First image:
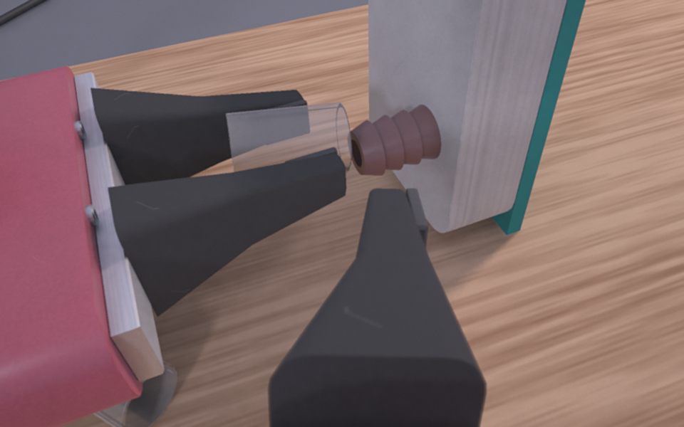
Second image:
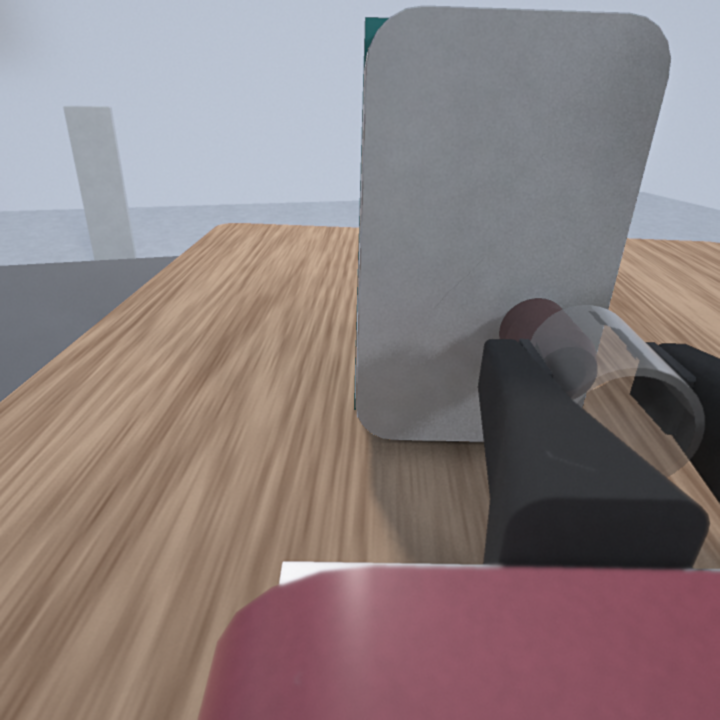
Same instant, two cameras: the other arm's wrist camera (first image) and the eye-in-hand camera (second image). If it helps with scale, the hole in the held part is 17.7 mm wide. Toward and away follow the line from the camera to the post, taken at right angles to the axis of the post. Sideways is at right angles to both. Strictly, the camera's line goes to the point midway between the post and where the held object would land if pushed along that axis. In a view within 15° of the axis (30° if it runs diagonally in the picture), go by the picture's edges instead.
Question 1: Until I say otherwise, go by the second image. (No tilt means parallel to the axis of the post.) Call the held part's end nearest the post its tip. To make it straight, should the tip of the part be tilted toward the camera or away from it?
The tip should be tilted 10° toward the camera.

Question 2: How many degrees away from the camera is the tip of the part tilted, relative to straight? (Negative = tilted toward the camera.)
10°

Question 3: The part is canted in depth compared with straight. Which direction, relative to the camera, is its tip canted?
Away from the camera

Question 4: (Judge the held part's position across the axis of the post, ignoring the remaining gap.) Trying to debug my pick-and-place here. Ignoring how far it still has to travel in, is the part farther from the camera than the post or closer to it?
Closer

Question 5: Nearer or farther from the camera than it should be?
nearer

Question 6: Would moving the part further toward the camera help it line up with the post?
No

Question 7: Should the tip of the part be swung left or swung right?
It should be swung left.

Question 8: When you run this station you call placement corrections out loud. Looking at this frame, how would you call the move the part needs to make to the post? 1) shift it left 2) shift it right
1
